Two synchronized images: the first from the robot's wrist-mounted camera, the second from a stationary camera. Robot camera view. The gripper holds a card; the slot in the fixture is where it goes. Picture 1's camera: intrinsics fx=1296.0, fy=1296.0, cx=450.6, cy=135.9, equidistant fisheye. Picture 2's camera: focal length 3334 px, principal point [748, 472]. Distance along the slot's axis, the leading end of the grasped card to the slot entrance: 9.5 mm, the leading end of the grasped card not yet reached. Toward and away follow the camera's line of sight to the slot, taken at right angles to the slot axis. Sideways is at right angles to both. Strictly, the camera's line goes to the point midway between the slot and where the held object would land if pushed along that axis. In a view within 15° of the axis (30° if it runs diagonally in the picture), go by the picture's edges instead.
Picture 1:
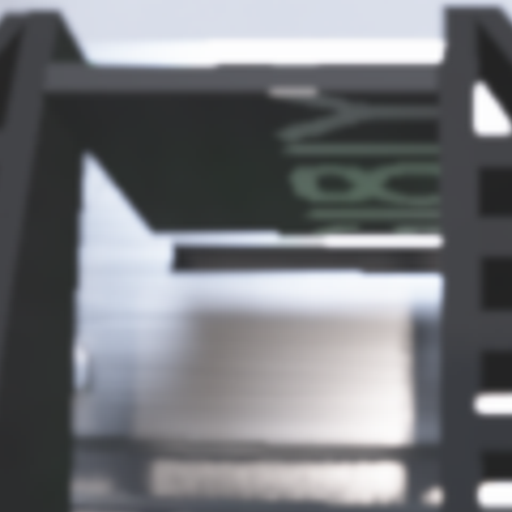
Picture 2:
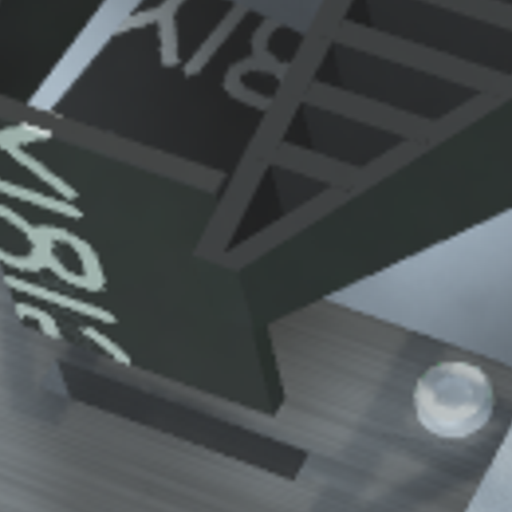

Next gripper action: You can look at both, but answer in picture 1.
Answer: It's lined up and straight, so push it straight in.
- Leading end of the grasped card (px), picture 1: [295, 226]
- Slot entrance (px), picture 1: [307, 258]
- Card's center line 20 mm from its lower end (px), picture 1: [262, 144]
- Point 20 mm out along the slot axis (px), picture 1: [278, 189]
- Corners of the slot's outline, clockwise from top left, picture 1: [170, 240], [448, 242], [448, 276], [168, 274]
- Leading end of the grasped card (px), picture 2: [153, 362]
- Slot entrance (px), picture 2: [173, 419]
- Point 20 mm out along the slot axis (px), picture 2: [133, 290]
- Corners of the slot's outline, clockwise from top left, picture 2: [55, 358], [310, 452], [293, 481], [38, 386]
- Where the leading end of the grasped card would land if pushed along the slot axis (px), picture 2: [171, 421]
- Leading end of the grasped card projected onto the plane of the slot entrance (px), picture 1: [307, 256]
